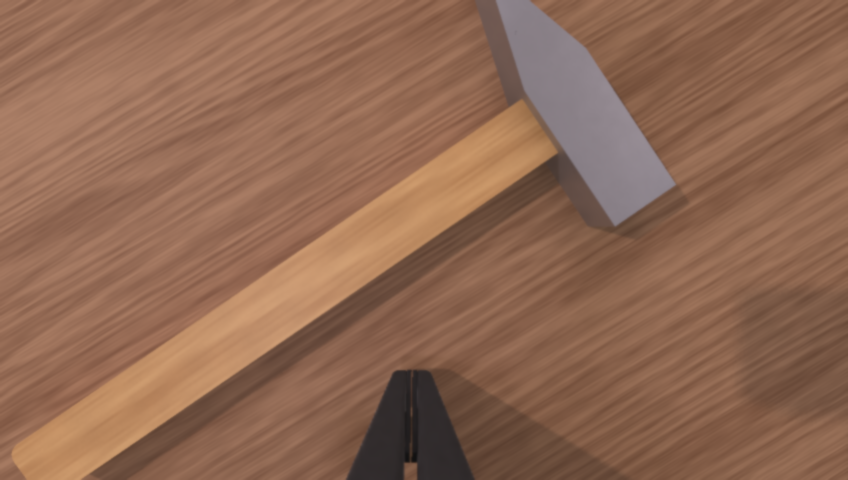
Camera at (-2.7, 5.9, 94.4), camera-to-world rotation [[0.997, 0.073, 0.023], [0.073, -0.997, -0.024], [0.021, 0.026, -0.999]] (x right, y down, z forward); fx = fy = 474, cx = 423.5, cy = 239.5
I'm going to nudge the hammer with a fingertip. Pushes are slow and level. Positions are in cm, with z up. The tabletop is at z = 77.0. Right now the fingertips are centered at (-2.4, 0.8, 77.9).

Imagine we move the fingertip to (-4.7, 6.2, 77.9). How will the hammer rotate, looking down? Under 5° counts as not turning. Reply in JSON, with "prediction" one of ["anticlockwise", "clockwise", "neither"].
{"prediction": "clockwise"}

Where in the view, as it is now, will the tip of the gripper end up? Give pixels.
(357, 214)

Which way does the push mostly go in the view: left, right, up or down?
up

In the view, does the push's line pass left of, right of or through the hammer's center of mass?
Left of it
